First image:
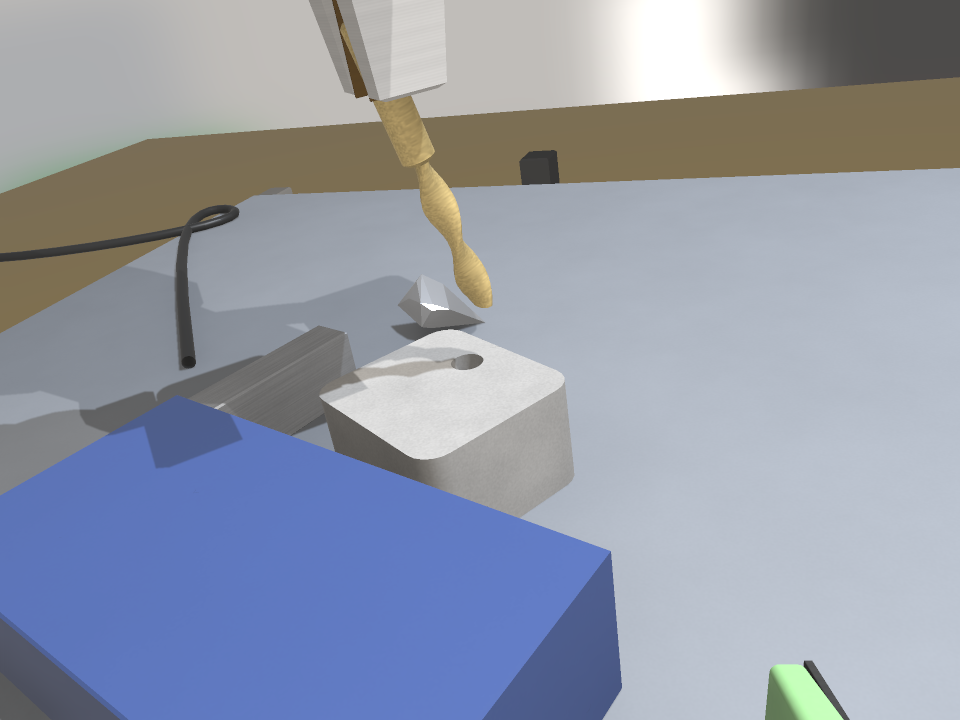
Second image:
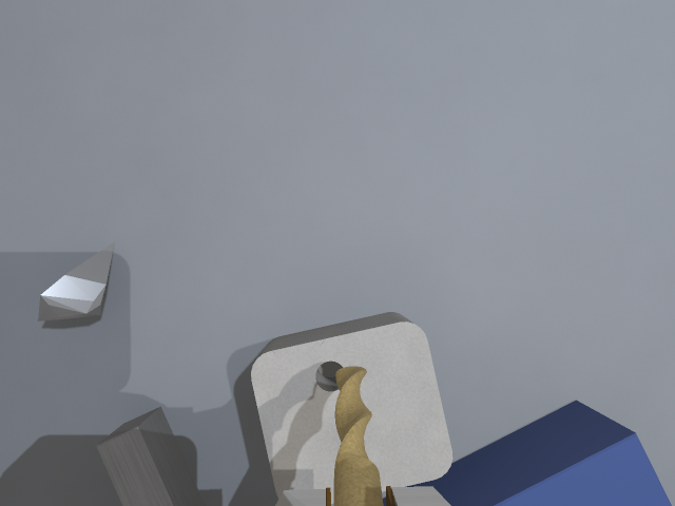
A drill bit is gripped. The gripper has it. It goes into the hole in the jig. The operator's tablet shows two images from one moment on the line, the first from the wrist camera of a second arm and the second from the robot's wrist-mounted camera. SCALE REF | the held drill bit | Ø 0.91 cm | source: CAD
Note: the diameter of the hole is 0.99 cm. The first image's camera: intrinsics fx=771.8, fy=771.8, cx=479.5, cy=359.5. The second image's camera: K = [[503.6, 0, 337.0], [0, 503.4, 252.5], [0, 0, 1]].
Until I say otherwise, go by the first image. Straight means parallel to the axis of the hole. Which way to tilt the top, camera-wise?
Away from the camera.
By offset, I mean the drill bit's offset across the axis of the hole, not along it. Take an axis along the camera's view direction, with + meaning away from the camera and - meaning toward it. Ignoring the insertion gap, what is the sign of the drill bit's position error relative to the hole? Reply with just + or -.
-
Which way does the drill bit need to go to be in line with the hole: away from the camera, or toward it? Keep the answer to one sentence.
It needs to go away from the camera.
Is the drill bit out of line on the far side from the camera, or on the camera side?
On the camera side, 3.1 mm.
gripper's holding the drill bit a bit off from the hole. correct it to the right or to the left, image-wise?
to the left
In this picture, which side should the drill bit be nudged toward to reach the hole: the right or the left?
It should be nudged toward the left.
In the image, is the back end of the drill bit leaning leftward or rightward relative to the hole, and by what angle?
Leftward, 14°
